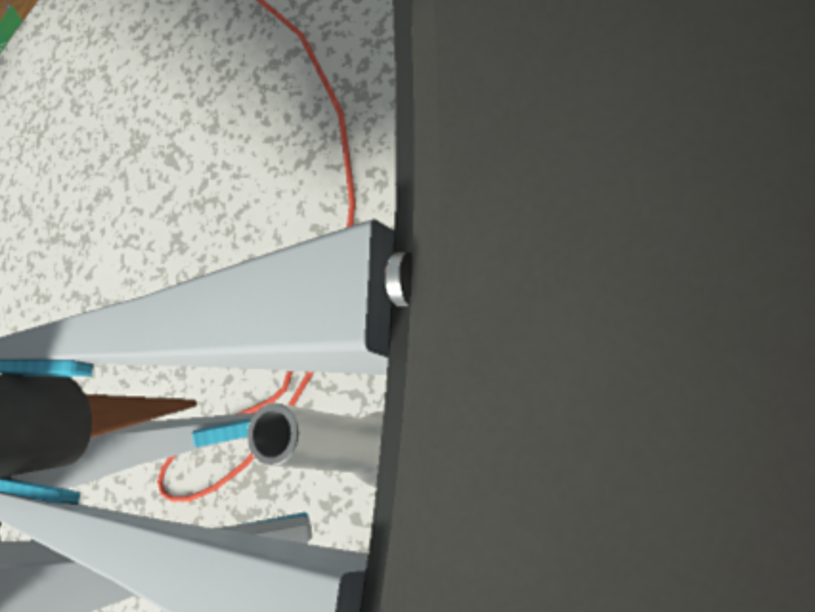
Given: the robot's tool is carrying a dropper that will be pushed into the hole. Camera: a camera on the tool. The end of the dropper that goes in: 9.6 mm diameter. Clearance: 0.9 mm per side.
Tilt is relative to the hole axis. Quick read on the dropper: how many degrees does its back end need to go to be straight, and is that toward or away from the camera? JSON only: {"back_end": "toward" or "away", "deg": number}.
{"back_end": "away", "deg": 6}

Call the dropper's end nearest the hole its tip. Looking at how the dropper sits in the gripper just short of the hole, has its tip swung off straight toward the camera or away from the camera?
Its tip has swung 6° away from the camera.

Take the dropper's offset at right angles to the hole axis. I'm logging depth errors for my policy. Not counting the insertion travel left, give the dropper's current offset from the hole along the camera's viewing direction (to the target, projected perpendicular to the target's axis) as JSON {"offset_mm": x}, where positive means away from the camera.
{"offset_mm": 3.0}

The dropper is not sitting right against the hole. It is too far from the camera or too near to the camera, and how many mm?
Too far from the camera, by 3.0 mm.

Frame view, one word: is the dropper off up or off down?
up

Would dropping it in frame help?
Yes

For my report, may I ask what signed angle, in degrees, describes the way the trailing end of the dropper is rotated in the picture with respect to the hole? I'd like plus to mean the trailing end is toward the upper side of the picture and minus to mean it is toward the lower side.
-9°

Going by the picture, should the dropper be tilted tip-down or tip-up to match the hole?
tip-down
